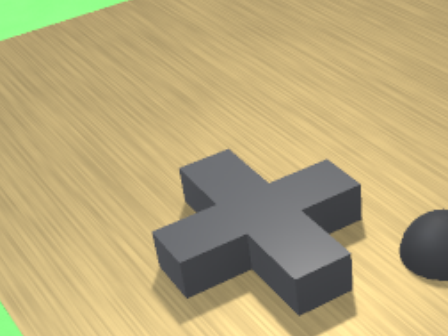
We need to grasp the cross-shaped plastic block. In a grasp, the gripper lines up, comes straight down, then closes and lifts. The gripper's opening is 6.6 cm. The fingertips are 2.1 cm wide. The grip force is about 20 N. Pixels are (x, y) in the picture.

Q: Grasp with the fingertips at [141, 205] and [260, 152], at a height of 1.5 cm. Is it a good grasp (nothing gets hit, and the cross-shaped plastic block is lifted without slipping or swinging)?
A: Yes.
